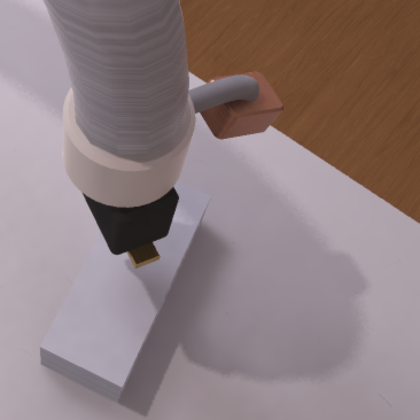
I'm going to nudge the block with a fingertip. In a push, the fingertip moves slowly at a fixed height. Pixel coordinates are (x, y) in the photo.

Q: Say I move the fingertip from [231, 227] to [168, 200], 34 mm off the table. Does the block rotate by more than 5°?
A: Yes
